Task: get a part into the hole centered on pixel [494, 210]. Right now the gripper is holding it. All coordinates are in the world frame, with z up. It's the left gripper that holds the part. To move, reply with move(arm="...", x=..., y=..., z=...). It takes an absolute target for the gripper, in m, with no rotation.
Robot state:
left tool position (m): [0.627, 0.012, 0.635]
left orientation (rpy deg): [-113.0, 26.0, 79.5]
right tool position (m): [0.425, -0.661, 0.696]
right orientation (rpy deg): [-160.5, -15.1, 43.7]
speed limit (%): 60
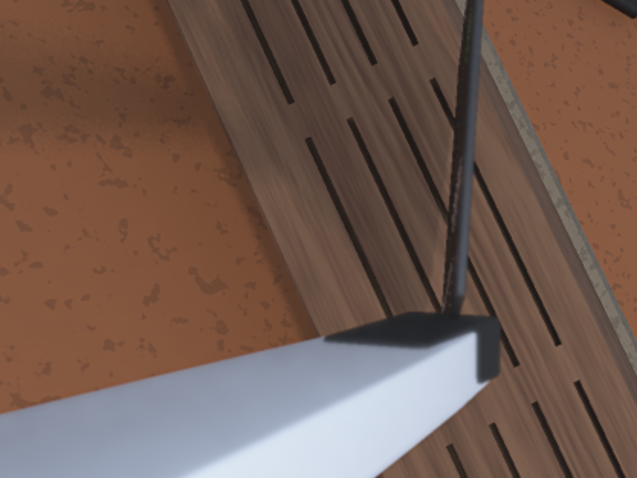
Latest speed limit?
60%
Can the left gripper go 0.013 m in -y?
move(arm="left", x=0.627, y=-0.001, z=0.635)
